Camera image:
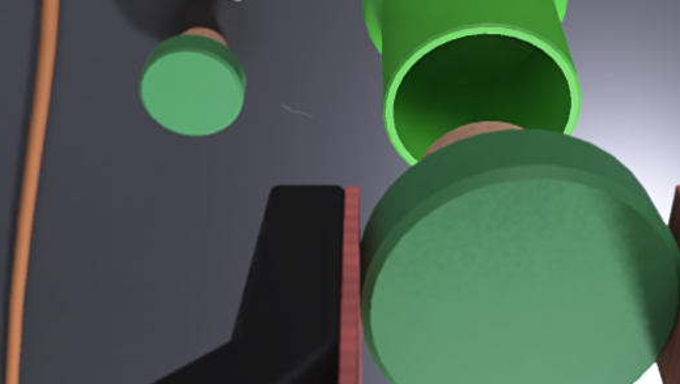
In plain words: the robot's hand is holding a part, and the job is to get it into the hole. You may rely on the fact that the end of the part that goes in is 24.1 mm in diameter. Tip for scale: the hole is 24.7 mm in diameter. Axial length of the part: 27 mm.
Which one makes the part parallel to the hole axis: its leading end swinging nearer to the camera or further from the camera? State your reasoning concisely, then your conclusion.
Leading end at (484, 186)
20 mm back along its center line: (511, 274)
If it were straight, that would be at (500, 296)
The difference has a component of 18.9 px nearer to the camera
At about 6.52 px/mm, that's 18.9 / 6.52 = 2.9 mm
Its rear end leans asin(2.9 / 20) = 8° that way, so its leading end points further from the camera
=> Nearer

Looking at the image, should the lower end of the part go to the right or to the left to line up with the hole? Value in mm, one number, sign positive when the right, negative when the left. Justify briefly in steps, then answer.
Leading end at (484, 186), hole at (481, 110)
Gap along the axis ≈ 15.7 mm
Pushed straight in, it lands at (474, 117)
Its miss has a component of 7.7 px to the left
Scale that way ≈ 7.25 px/mm
Offset = 7.7 / 7.25 = 1.1 mm
=> 1.1

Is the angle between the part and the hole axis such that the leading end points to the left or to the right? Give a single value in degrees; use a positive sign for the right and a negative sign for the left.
-4

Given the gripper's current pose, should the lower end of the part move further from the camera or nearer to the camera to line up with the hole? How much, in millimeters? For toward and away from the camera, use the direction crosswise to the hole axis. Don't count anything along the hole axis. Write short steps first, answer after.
Leading end at (484, 186), hole at (481, 110)
Gap along the axis ≈ 15.7 mm
Pushed straight in, it lands at (474, 117)
Its miss has a component of 5.4 px further from the camera
Scale that way ≈ 5.88 px/mm
Offset = 5.4 / 5.88 = 0.9 mm
=> Nearer, 0.9 mm

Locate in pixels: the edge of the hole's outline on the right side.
(571, 96)

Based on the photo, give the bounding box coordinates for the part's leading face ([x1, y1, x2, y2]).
[412, 121, 556, 247]

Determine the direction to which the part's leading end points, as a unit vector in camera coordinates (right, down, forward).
[0.01, -0.46, 0.89]

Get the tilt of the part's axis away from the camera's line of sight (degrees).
30°

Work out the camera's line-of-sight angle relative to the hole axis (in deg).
34°

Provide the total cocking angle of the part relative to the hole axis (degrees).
9°
